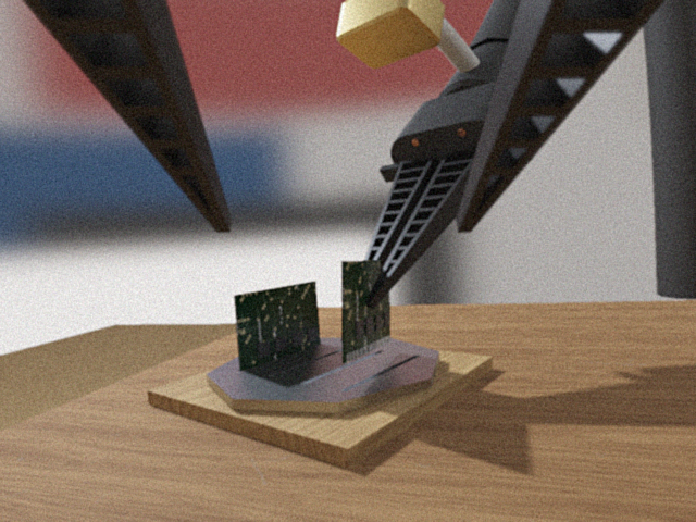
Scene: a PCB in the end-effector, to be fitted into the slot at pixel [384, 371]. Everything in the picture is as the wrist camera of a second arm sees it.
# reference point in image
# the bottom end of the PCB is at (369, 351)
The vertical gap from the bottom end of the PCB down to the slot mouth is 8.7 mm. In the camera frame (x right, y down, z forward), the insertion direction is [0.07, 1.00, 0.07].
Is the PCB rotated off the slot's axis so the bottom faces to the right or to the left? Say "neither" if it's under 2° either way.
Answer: Left

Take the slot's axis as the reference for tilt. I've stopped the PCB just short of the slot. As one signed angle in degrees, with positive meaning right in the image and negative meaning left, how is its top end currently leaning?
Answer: 3°

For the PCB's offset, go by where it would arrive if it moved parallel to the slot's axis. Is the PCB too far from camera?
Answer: Yes

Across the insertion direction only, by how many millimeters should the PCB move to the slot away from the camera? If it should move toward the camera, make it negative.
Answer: -8.3 mm

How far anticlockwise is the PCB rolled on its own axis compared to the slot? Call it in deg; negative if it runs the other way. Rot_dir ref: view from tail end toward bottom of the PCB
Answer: +15

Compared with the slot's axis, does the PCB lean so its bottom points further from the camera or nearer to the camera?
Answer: Nearer

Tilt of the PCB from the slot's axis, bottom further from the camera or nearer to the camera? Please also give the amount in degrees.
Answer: Nearer, 3°

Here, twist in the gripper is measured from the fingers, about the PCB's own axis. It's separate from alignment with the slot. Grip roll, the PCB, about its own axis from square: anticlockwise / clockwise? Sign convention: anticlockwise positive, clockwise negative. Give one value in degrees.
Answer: +21

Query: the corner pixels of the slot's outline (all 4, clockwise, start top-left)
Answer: (340, 390), (415, 355), (420, 355), (346, 391)

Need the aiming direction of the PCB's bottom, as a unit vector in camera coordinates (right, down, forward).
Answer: [0.01, 1.00, 0.01]

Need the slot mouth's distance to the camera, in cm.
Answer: 25.1 cm

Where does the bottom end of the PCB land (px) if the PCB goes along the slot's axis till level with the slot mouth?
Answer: (370, 367)

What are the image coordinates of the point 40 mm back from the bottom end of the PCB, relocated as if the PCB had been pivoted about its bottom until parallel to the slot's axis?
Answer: (364, 276)
